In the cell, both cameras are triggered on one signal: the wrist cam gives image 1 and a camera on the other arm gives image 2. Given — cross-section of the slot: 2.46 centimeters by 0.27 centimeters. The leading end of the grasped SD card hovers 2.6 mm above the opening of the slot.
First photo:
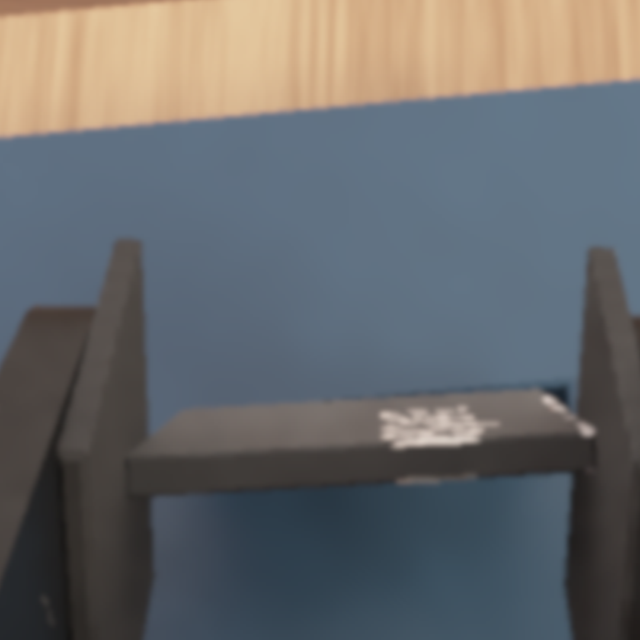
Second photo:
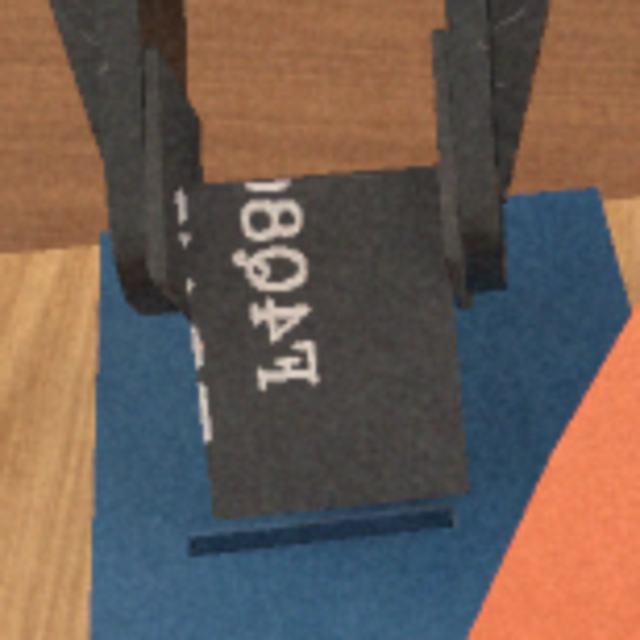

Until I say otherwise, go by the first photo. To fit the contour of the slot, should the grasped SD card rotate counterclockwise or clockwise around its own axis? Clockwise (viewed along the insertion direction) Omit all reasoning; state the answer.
counterclockwise

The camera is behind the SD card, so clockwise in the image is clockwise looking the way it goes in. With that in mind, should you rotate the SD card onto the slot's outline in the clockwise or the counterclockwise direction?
Rotate it in the counterclockwise direction.

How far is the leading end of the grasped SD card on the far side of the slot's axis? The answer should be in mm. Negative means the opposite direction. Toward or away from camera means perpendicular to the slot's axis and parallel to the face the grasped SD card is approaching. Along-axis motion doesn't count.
-0.4

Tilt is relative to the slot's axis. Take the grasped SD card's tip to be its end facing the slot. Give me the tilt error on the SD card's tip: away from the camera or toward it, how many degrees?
Away from the camera, 23°

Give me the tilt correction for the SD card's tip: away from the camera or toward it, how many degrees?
Toward the camera, 23°

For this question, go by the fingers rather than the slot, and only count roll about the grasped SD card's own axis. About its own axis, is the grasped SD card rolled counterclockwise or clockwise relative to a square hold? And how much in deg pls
counterclockwise, 4 deg
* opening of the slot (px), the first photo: (392, 418)
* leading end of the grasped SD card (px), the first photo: (361, 414)
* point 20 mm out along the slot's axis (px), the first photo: (384, 312)
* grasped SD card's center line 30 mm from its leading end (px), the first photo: (361, 460)
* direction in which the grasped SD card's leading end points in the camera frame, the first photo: [0.01, 0.05, 1.00]
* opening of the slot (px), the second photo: (323, 529)
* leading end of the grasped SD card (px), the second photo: (342, 504)
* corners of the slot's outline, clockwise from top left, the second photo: (191, 534), (450, 505), (453, 524), (191, 554)
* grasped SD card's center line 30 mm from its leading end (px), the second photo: (312, 198)
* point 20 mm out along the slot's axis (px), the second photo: (306, 368)
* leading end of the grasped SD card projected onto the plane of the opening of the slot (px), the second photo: (344, 524)
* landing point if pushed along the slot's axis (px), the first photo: (363, 426)

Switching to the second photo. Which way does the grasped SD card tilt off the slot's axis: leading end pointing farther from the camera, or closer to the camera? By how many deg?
closer, 23 deg

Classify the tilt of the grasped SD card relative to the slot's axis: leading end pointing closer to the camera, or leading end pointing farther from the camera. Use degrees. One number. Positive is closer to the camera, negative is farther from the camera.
23
